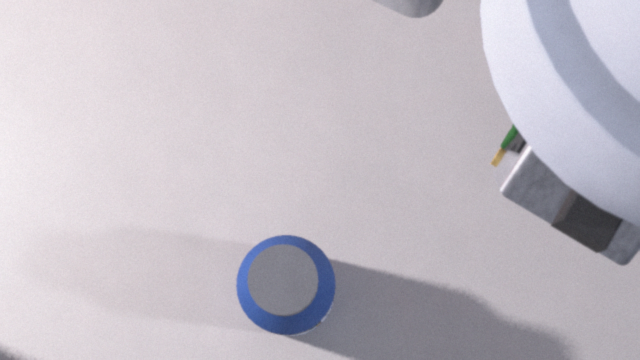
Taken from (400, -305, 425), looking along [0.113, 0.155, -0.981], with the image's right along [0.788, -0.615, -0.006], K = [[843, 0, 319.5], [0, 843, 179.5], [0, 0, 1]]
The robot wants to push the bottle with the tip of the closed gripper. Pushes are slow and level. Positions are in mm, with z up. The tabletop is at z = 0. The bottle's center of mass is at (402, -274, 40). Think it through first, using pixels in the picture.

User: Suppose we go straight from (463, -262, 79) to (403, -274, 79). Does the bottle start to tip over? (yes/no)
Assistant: Center of mass: (288, 287)
Path: (381, 167) to (286, 280)
The push is 79 mm up, and the edge of the base is 21 mm past the center of mass.
Tipping takes table friction over about 0.3, and most tables have more.
Answer: yes
